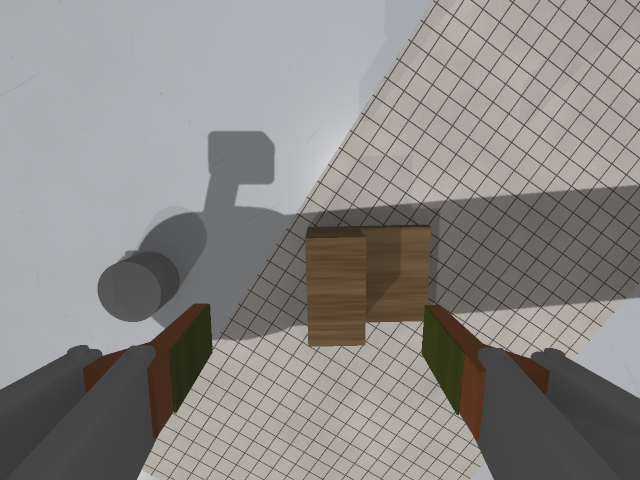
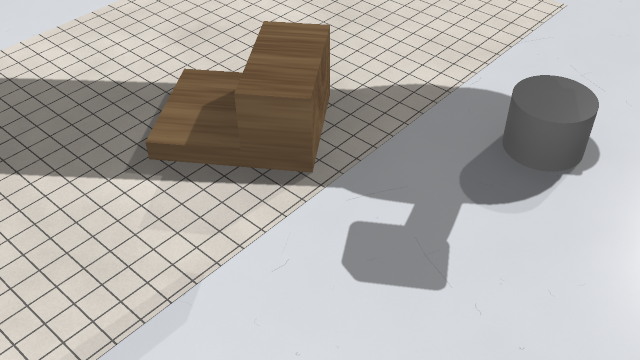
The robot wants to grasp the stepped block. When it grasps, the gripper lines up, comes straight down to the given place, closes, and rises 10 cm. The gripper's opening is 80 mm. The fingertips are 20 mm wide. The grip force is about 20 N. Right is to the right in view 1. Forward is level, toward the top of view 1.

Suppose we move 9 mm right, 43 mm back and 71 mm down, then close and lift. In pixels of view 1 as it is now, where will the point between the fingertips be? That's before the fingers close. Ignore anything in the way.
(332, 343)

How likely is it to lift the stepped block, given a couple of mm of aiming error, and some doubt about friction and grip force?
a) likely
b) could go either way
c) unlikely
b

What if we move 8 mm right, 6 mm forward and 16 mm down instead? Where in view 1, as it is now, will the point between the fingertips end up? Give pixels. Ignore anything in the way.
(336, 298)

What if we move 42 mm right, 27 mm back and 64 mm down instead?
(390, 323)

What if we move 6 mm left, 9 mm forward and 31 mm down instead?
(304, 281)

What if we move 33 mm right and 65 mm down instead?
(375, 277)
